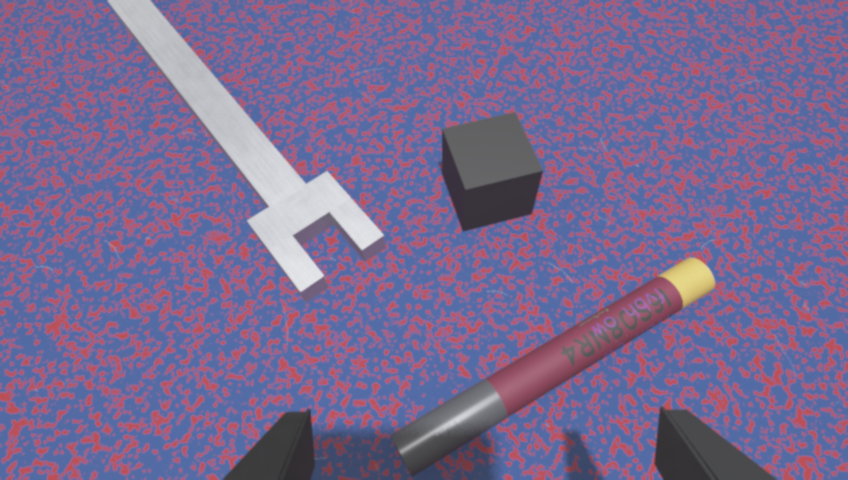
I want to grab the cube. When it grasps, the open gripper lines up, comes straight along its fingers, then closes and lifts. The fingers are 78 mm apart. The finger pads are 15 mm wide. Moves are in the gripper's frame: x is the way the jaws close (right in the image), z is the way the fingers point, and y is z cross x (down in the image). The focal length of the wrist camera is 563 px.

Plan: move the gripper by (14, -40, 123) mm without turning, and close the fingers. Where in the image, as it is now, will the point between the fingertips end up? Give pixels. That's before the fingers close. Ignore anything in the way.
(493, 176)

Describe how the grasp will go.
It's held firmly, and lifts cleanly.

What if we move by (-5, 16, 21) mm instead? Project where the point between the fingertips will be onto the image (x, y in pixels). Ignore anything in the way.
(457, 440)

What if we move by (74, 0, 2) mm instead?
(808, 428)

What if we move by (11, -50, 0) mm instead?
(542, 222)

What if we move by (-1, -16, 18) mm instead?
(476, 339)

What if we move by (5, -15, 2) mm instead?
(505, 374)

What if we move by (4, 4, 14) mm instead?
(493, 416)
